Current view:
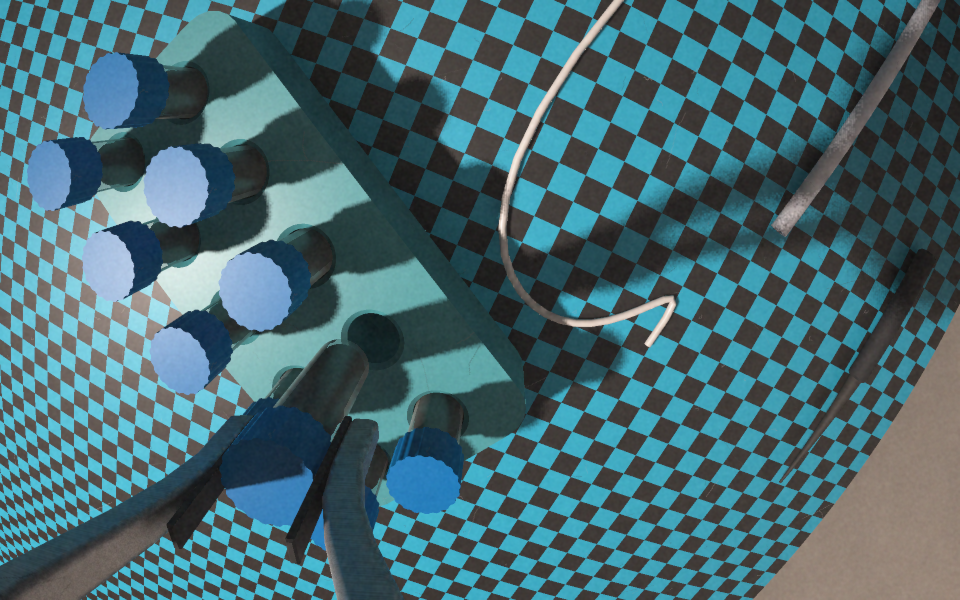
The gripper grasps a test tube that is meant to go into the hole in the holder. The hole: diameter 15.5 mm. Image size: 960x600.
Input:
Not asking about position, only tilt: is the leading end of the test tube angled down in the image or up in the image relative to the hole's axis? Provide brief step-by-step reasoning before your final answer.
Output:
Leading end at (343, 363)
50 mm back along its center line: (284, 456)
If it were straight, that would be at (275, 471)
The difference has a component of 15.5 px up in the image
At about 4.38 px/mm, that's 15.5 / 4.38 = 3.5 mm
Its rear end leans asin(3.5 / 50) = 4° that way, so its leading end points down in the image
Final answer: Down
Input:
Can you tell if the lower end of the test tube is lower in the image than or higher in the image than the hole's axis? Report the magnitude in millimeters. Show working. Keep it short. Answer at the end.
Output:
Leading end at (343, 363), hole at (372, 340)
Gap along the axis ≈ 10.5 mm
Pushed straight in, it lands at (352, 348)
Its miss has a component of 8.5 px down in the image
Scale that way ≈ 3.25 px/mm
Offset = 8.5 / 3.25 = 2.6 mm
Final answer: Lower, 2.6 mm
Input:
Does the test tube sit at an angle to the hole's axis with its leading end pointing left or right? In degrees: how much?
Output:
Left, 3°
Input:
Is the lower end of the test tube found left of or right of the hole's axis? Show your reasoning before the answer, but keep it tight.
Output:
Leading end at (343, 363), hole at (372, 340)
Gap along the axis ≈ 10.5 mm
Pushed straight in, it lands at (352, 348)
Its miss has a component of 20.0 px left
Scale that way ≈ 3.37 px/mm
Offset = 20.0 / 3.37 = 5.9 mm
Final answer: Left
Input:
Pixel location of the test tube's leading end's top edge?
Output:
(341, 340)
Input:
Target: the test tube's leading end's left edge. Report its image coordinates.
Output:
(319, 363)
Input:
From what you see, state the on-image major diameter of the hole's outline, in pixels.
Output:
54 px
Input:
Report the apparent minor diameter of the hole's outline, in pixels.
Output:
49 px
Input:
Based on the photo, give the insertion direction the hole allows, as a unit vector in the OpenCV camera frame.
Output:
[0.04, -0.31, 0.95]
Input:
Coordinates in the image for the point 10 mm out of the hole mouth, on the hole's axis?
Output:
(363, 354)
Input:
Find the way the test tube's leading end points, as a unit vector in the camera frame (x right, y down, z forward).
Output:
[-0.01, -0.25, 0.97]
